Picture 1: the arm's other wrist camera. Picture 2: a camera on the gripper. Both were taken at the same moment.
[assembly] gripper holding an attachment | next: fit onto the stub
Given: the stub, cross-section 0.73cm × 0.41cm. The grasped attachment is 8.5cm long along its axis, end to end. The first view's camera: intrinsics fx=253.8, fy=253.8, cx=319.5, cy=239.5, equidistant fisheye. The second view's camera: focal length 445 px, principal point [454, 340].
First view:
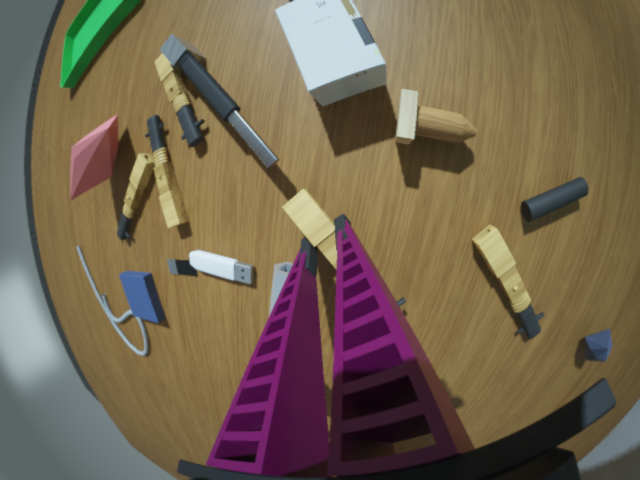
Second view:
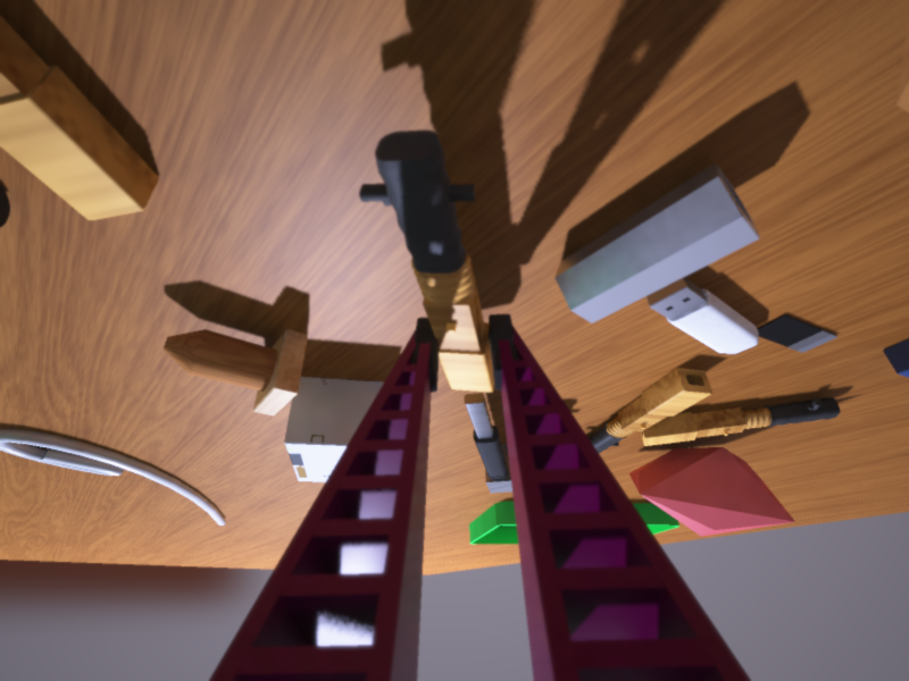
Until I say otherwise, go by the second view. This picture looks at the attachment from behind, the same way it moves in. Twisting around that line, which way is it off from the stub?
Clockwise.

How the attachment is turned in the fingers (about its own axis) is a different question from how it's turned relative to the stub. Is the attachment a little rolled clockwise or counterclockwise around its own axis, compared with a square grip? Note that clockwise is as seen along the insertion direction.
clockwise

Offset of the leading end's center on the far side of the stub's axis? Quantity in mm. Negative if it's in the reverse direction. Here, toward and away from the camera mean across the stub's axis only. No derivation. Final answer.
-2

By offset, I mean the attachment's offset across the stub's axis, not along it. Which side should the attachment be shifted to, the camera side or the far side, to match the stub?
The far side, 2 mm.
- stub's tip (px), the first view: [273, 164]
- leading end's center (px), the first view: [294, 198]
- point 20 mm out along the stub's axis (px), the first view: [298, 193]
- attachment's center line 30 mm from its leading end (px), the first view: [333, 245]
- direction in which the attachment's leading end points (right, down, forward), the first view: [-0.63, -0.77, -0.05]
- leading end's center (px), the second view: [474, 376]
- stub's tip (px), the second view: [474, 398]
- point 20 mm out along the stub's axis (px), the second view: [466, 373]
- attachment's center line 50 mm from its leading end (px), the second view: [445, 278]
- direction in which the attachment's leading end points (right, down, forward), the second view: [0.17, 0.52, 0.84]
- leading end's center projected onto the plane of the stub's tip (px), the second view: [481, 401]
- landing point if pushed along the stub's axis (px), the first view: [269, 167]
